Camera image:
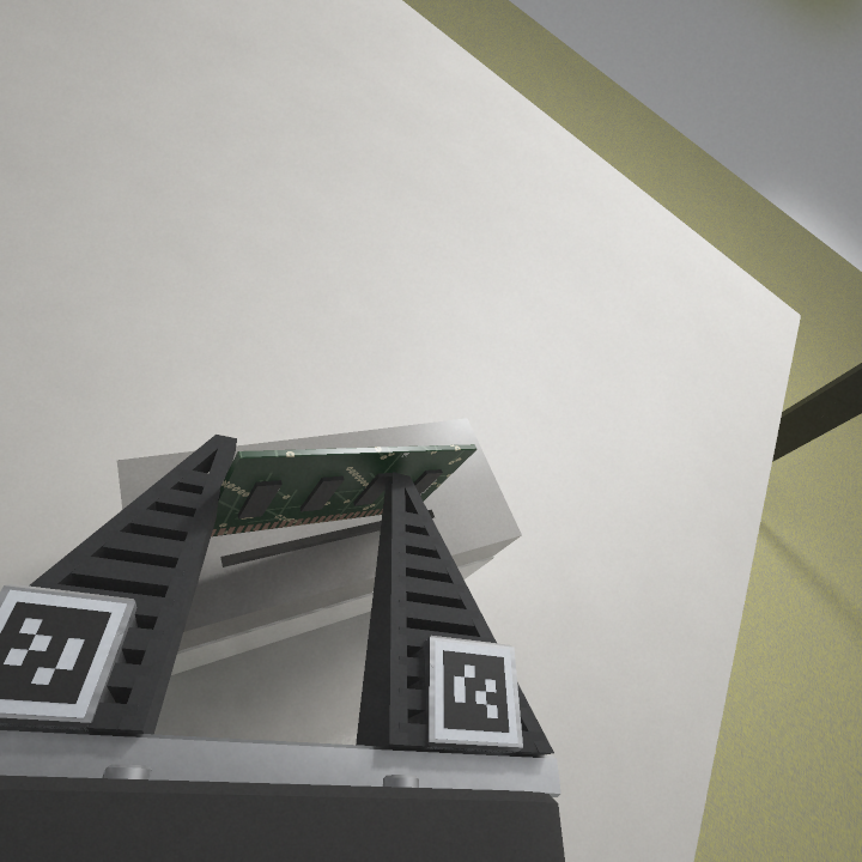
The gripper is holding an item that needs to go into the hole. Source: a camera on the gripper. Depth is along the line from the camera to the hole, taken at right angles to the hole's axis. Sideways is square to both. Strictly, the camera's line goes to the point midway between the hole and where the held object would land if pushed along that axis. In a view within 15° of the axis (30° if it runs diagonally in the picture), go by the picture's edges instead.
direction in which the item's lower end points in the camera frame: [-0.51, 0.57, 0.64]
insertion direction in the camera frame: [-0.38, 0.53, 0.75]
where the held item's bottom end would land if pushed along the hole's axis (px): (315, 529)
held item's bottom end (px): (321, 520)
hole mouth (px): (339, 535)

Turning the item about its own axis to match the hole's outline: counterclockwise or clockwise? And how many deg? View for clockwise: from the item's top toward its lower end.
counterclockwise, 1°

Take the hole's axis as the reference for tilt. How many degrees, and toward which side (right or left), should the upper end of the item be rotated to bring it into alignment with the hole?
6° to the left

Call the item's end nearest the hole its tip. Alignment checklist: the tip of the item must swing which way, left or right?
right
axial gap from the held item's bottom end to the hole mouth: 7 mm

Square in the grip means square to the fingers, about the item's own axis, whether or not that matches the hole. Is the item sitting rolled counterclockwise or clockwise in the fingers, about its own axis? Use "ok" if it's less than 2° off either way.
counterclockwise
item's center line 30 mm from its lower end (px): (372, 456)

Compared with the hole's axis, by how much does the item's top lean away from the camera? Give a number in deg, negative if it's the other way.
8

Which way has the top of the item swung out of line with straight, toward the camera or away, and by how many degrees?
Away from the camera, 8°
